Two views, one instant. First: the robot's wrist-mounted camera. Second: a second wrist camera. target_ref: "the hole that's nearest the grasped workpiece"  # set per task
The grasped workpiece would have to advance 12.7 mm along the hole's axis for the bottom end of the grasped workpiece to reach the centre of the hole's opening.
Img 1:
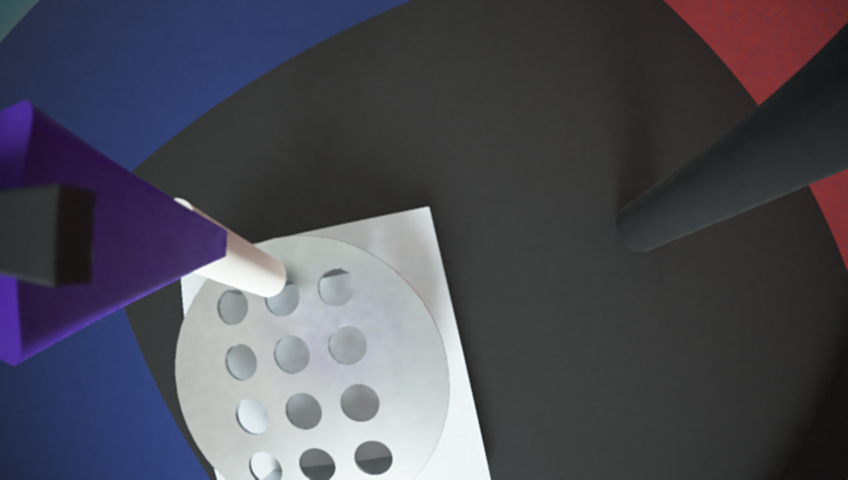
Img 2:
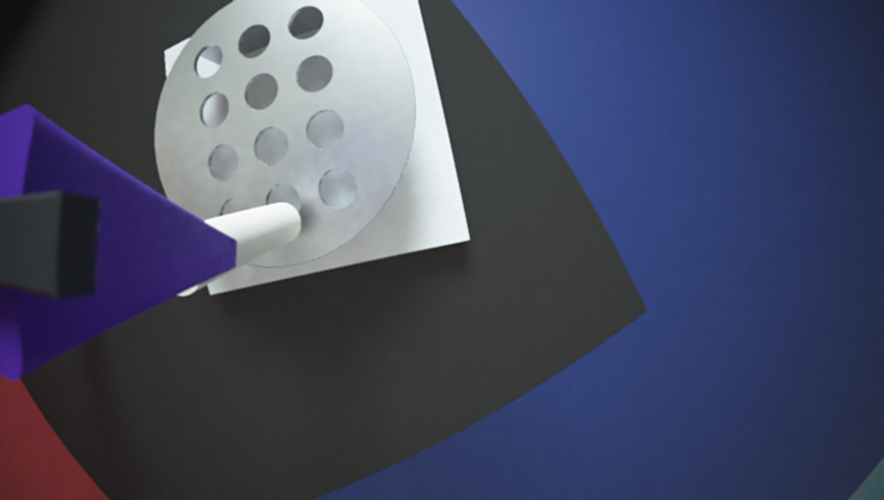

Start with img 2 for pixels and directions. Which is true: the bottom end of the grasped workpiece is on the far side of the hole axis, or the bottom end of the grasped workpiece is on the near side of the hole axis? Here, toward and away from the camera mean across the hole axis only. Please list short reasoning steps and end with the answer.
Img 2: tip at x=283, y=222, hole at x=282, y=203
Img 1: tip at x=269, y=277, hole at x=281, y=297
Let g be the gap along the axis, d the offset away from img 2's camera, and s the offset downward in img 2
s ≈ 12.2 mm
In img 2 it looks 2.0 mm out along the axis: 0.4 g + 0.92 d - 0.06 s = 2.0
In img 1 it looks 11.5 mm out along the axis: 0.36 g - 0.85 d + 0.39 s = 11.5
Solving: g = 12.7 mm, d = -2.6 mm
=> near side
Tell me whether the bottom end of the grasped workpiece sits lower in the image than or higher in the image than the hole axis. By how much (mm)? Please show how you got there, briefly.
Tip at x=283, y=222, hole at x=282, y=203
Gap along the axis ≈ 12.7 mm
Pushed straight in, it lands at x=290, y=220
Its miss has a component of 18.8 px toward the bottom of the picture
Scale that way ≈ 1.54 px/mm
Offset = 18.8 / 1.54 = 12.2 mm
=> lower, 12.2 mm
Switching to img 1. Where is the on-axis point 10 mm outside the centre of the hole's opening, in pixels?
x=276, y=295
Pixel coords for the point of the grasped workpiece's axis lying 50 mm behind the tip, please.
x=233, y=261
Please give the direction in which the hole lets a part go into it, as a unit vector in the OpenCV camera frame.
[-0.02, 0.24, 0.97]
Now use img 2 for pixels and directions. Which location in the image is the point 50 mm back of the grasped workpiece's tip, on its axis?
x=245, y=236
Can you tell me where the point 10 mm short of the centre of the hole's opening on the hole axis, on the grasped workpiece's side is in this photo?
x=276, y=204
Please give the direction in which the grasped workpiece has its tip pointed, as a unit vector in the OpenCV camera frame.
[-0.01, -0.21, 0.98]
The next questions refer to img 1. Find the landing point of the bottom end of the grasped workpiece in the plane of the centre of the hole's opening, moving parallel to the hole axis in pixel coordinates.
x=276, y=280
